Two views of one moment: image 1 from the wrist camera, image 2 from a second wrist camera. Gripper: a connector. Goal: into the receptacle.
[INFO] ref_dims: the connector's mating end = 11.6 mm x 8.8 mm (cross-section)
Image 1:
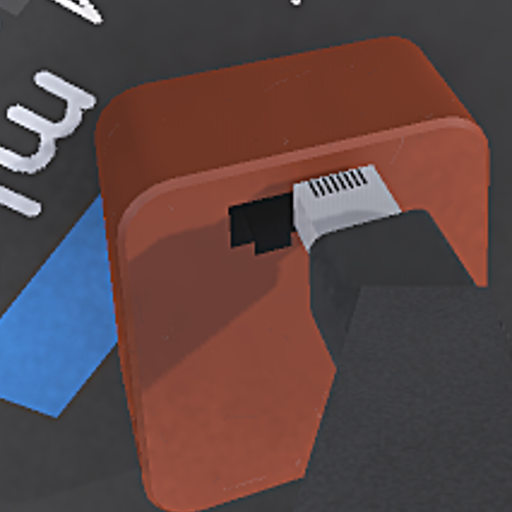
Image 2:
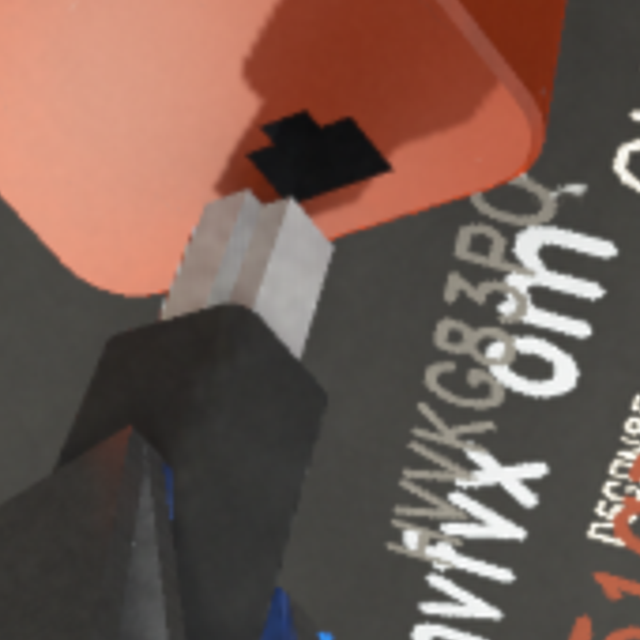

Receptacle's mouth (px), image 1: (271, 217)
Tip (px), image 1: (333, 193)
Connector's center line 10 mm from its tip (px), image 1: (357, 237)
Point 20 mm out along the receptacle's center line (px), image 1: (312, 313)
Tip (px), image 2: (262, 235)
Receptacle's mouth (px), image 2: (318, 162)
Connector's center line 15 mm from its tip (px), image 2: (216, 367)
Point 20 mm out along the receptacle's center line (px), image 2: (265, 338)
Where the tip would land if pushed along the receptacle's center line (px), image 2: (270, 213)
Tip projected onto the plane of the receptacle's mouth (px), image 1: (327, 182)

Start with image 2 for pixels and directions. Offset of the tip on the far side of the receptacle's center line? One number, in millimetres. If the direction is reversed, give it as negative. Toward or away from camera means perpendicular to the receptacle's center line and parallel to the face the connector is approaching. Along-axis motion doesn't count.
8.5

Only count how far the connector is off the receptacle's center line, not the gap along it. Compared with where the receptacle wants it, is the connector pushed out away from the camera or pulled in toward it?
Pushed out

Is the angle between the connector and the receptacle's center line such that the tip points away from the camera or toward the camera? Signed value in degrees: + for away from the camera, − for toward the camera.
-1

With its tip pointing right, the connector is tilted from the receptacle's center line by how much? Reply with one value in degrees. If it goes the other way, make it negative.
1

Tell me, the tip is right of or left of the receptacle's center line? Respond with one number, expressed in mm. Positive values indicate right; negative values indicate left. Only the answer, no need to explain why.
-2.8

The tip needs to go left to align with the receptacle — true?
No

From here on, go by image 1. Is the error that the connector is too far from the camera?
No

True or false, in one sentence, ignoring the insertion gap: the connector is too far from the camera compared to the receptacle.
False, it is not too far from the camera.
